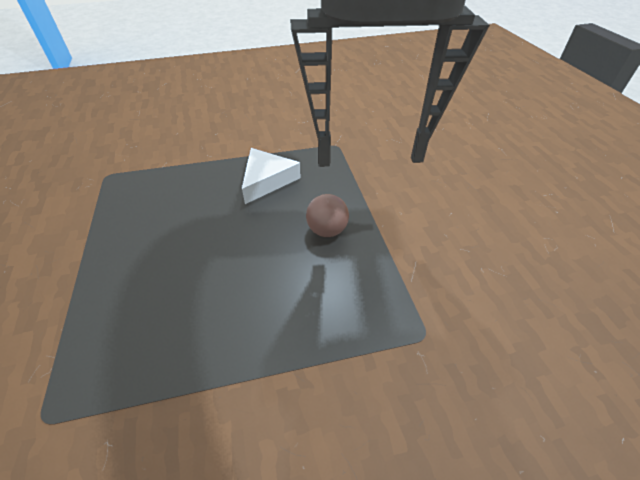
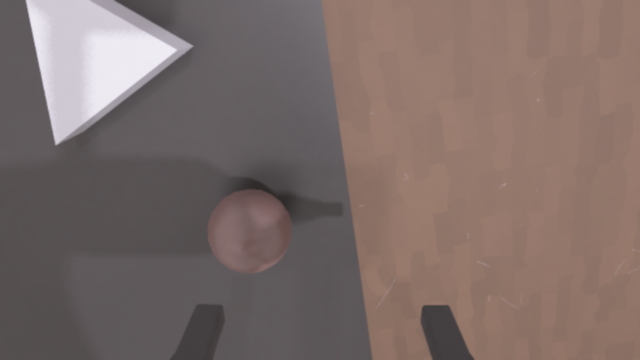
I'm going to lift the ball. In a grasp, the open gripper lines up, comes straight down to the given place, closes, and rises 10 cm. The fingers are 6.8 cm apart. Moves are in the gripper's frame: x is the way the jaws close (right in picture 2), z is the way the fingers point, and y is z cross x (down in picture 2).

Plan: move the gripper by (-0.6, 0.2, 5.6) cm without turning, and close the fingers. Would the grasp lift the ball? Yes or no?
No
